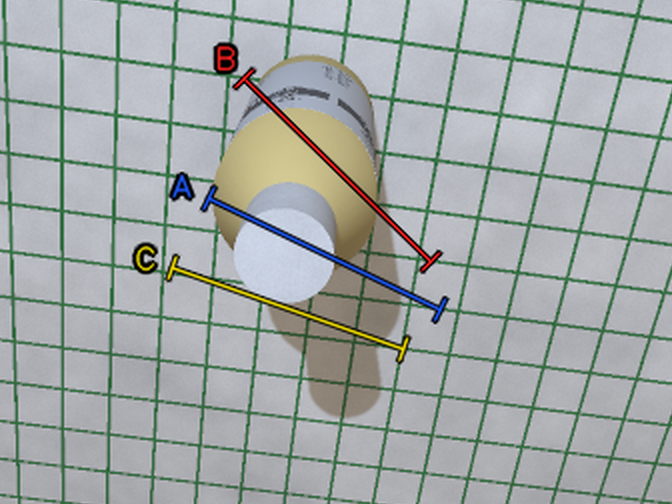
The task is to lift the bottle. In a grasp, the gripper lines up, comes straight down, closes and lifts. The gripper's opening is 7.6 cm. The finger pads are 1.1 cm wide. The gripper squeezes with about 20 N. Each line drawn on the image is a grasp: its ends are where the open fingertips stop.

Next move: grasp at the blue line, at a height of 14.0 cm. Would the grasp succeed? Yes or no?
Yes
